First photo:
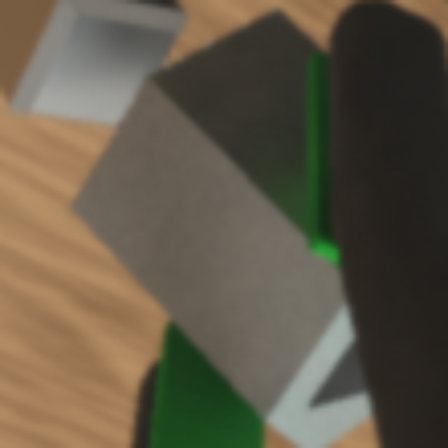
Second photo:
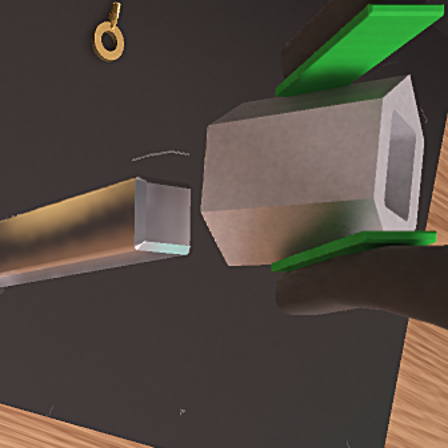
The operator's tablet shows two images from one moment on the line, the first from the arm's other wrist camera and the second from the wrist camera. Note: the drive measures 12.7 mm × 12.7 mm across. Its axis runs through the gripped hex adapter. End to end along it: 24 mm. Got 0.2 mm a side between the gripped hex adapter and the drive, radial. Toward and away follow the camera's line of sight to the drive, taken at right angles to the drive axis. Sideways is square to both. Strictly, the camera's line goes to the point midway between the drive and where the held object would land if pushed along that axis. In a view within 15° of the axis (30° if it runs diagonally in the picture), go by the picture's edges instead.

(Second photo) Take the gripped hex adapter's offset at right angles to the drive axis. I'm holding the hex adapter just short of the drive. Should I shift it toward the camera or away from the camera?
I should shift it toward the camera.
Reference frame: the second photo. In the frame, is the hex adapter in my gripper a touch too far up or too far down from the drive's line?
up
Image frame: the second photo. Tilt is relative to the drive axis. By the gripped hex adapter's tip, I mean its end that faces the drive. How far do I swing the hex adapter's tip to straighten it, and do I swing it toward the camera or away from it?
19°, away from the camera
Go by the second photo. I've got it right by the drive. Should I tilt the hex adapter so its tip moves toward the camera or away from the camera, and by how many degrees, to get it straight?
Tip away from the camera, 19°
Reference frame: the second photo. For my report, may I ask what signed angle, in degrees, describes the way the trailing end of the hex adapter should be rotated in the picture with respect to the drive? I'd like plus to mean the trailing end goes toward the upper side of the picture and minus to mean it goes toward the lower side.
+8°
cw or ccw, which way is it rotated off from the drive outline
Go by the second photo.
cw
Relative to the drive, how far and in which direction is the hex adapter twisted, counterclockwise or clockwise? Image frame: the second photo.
It's twisted 3° clockwise.
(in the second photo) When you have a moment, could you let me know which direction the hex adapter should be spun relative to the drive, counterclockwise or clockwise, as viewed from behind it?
Counterclockwise
